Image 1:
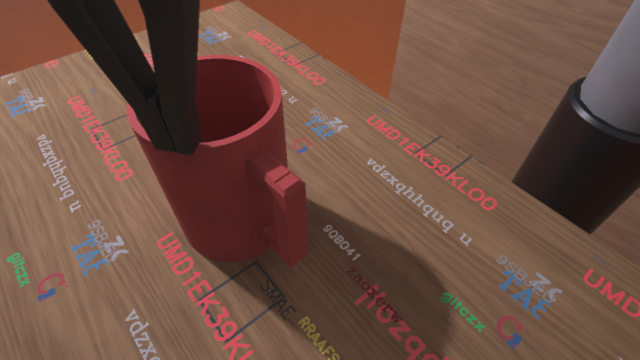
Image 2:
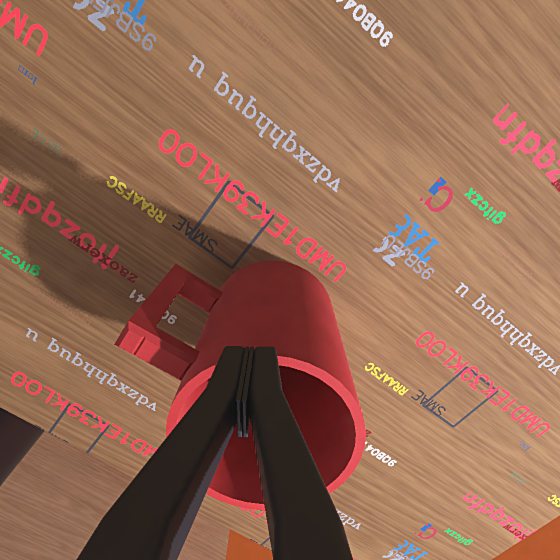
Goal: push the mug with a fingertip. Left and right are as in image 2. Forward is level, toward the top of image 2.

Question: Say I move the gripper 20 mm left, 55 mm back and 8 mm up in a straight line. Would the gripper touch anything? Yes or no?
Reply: No
